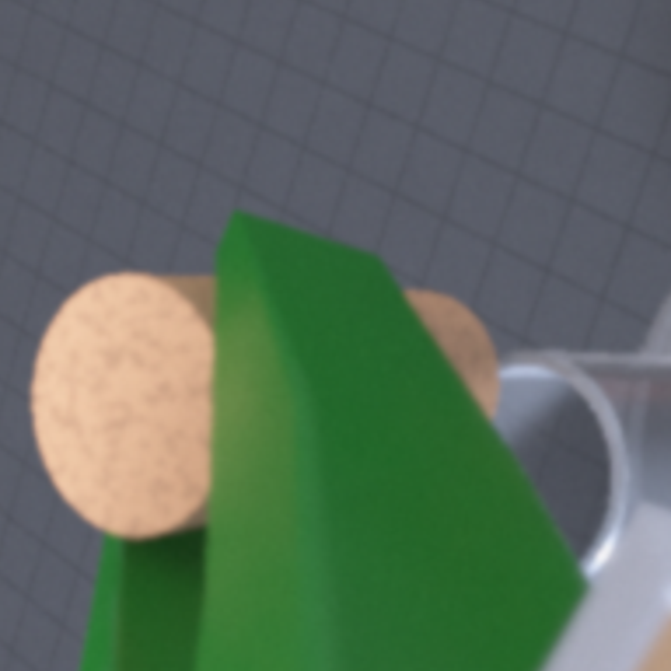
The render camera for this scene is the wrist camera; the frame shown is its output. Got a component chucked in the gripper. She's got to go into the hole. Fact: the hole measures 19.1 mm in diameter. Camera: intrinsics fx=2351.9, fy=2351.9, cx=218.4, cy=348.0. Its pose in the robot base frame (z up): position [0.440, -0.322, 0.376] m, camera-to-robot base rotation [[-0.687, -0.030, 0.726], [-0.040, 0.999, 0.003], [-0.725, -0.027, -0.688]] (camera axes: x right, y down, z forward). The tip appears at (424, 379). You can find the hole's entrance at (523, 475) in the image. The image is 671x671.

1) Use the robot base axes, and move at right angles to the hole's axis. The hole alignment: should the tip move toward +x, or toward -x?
-x
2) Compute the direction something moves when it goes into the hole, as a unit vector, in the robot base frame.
[0.00, 0.00, -1.00]
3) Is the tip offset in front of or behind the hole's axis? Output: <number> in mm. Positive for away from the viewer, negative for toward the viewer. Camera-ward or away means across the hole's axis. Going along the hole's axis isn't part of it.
+9
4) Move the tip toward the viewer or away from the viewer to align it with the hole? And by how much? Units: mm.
Toward, 9 mm
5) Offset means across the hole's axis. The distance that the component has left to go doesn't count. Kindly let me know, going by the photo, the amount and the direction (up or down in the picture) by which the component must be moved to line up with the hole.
Down, 8 mm
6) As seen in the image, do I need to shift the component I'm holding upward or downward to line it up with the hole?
downward
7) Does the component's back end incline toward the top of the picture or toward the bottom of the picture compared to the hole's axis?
Down
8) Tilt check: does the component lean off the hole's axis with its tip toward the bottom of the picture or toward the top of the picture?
Up
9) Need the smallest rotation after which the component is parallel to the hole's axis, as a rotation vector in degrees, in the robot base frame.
[4, 7, 0]
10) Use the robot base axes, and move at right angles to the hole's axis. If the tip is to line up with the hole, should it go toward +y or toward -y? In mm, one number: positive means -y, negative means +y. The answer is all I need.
-8
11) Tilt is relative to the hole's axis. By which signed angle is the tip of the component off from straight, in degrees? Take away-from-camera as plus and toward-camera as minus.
+7°
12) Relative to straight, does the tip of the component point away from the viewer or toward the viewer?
away
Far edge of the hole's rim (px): (441, 473)
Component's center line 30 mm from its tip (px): (210, 398)
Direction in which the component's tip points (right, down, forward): [0.63, -0.04, 0.77]
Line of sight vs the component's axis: 34°
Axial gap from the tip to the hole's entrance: 3 mm
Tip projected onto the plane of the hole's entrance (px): (447, 380)
